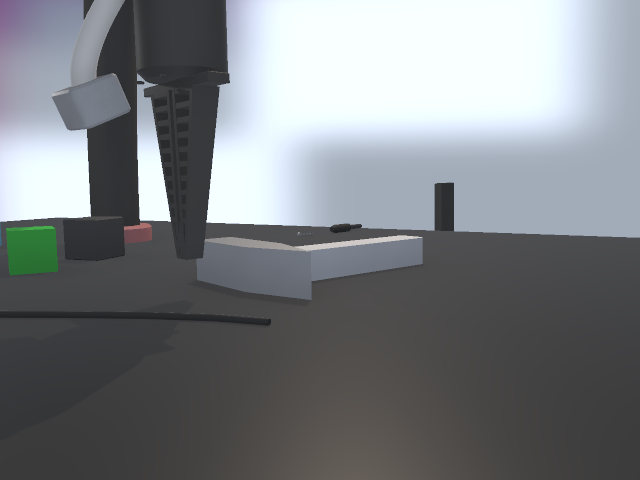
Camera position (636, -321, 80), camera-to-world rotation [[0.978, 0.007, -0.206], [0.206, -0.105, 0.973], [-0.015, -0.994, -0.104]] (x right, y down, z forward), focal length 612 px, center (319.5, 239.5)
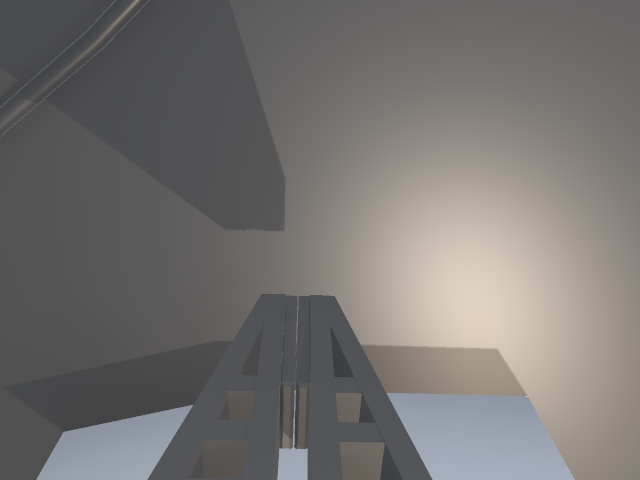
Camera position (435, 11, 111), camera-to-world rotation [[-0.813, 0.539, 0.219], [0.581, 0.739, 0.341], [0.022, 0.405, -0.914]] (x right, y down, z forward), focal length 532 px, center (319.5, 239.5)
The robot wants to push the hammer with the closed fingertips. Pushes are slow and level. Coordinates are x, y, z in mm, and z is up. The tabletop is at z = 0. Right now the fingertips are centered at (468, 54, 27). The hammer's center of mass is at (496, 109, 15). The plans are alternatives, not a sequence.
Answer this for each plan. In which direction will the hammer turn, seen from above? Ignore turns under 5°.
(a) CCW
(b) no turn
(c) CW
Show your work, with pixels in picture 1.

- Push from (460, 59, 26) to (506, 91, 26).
Center of mass: (257, 263)
Path: (183, 258) to (261, 252)
Looking along the push, its line passes 20 mm right of the center of mass.
Pushing on the right turns it counterclockwise.
Answer: a

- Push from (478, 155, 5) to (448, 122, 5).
Center of mass: (257, 263)
Path: (253, 268) to (203, 274)
Looking along the push, its line passes 44 mm right of the center of mass.
Pushing on the right turns it counterclockwise.
Answer: a

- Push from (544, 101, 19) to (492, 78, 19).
Center of mass: (257, 263)
Path: (316, 260) to (237, 264)
Looking along the push, its line passes 27 mm left of the center of mass.
Pushing on the left turns it clockwise.
Answer: c

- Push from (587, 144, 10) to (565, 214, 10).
Center of mass: (257, 263)
Path: (384, 266) to (367, 254)
Looking along the push, its line passes 97 mm right of the center of mass.
Pushing on the right turns it counterclockwise.
Answer: a

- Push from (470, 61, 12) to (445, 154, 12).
Center of mass: (257, 263)
Path: (198, 277) to (215, 258)
Looking along the push, its line passes 38 mm left of the center of mass.
Pushing on the left turns it clockwise.
Answer: c

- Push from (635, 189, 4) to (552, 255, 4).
Center of mass: (257, 263)
Path: (448, 265) to (359, 254)
Looking along the push, its line passes 149 mm right of the center of mass.
Pushing on the right turns it counterclockwise.
Answer: a
